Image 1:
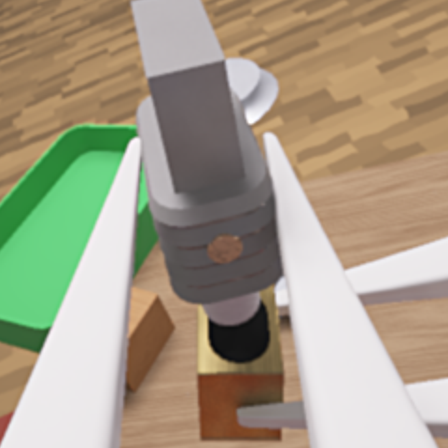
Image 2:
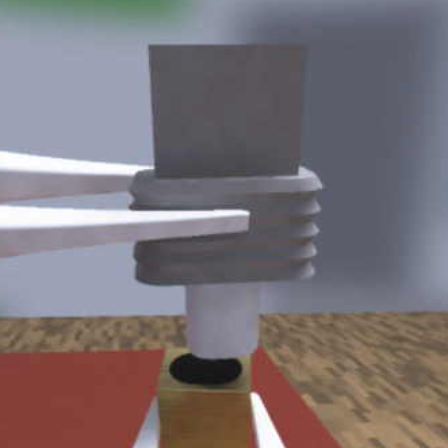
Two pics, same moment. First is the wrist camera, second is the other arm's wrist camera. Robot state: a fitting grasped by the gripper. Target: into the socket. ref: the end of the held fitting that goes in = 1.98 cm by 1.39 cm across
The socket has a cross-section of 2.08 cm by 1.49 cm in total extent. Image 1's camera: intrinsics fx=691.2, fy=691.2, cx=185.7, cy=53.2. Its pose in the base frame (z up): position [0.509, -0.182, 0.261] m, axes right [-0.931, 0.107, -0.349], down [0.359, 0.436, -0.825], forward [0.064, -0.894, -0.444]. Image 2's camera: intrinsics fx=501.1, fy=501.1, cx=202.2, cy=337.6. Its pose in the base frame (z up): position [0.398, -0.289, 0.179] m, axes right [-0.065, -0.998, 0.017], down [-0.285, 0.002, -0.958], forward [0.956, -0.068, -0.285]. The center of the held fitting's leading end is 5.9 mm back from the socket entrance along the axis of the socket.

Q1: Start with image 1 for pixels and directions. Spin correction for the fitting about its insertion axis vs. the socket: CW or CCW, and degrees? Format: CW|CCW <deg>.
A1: CW 10.2

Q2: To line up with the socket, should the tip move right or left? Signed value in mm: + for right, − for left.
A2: 2

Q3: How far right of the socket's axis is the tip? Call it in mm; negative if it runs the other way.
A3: -2

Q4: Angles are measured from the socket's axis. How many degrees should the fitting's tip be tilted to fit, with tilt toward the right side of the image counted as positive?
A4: -7.6°

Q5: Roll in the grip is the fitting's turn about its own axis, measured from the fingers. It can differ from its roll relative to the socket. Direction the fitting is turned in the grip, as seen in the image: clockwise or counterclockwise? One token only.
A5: counterclockwise

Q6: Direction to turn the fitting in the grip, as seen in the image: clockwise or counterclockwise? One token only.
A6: clockwise

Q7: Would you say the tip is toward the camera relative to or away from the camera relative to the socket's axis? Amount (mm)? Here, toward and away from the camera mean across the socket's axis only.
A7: away, 5 mm

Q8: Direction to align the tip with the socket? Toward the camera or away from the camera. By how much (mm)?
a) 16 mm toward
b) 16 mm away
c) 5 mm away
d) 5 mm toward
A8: d

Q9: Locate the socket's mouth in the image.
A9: x=238, y=325

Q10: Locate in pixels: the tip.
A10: x=228, y=292

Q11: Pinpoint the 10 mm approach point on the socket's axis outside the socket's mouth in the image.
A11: x=237, y=296

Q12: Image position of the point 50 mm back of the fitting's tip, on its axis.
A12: x=193, y=123

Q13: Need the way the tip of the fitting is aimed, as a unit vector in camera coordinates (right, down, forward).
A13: [0.17, 0.86, 0.48]

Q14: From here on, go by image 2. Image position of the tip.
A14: x=222, y=346

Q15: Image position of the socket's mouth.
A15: x=205, y=367

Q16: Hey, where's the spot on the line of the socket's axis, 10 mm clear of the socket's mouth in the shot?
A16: x=204, y=338

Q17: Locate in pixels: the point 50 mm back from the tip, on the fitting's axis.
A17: x=223, y=157

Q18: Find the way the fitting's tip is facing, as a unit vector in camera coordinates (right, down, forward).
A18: [0.01, 0.89, 0.45]

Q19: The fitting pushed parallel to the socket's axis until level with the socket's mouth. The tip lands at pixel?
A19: x=222, y=363

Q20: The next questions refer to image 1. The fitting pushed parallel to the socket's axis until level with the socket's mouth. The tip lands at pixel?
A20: x=228, y=309

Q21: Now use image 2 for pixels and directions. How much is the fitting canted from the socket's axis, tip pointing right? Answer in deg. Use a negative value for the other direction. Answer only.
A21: -1.1

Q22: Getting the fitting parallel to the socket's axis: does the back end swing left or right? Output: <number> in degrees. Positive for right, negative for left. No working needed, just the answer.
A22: -1.1
